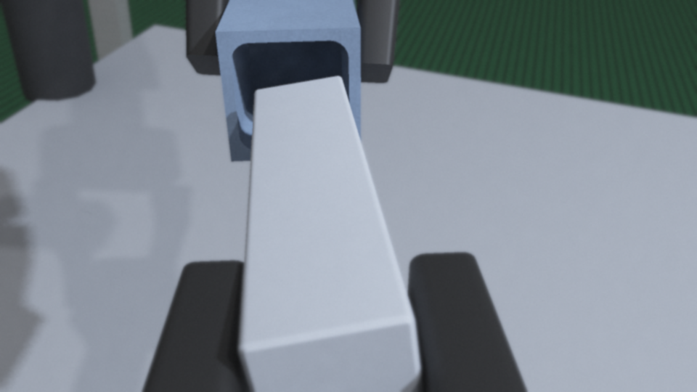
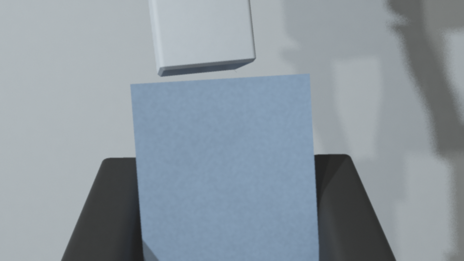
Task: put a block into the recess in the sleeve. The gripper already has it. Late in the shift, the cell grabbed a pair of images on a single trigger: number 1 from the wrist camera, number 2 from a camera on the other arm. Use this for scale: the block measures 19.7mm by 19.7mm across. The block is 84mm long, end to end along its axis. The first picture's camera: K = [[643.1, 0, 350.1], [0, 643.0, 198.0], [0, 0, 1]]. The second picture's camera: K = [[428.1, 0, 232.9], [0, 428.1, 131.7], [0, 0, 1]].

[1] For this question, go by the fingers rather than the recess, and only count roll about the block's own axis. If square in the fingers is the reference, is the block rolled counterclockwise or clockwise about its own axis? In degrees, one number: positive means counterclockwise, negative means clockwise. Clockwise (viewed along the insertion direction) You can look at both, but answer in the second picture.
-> 7
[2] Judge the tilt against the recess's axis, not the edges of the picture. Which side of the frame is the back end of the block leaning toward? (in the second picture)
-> Left
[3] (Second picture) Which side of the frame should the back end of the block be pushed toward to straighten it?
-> Right
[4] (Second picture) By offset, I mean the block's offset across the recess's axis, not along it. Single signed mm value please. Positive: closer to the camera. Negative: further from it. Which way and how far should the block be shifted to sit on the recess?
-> 4.7
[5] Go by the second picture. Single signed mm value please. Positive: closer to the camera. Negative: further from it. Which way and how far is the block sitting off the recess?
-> -4.7
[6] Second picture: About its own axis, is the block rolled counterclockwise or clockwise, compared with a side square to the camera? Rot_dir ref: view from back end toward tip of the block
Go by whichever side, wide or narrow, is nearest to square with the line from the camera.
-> counterclockwise
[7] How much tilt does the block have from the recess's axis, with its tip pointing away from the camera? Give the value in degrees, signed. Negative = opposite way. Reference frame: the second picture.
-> 1
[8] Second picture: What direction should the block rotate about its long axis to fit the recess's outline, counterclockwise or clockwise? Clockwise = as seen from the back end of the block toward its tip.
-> clockwise
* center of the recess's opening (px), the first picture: [292, 97]
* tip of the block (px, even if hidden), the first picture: [305, 122]
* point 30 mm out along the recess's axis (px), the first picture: [289, 154]
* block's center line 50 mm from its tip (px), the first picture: [319, 239]
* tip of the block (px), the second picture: [203, 69]
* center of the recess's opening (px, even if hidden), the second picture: [217, 83]
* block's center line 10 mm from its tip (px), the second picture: [198, 24]
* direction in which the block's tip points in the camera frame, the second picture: [0.11, 0.99, 0.08]
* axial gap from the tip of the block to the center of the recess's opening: 3.5 mm
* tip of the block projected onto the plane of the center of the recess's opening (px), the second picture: [204, 85]
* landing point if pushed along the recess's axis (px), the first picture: [305, 116]
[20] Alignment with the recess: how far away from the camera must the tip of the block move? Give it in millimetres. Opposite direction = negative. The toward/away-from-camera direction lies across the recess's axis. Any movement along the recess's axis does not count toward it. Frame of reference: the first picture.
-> -4.6
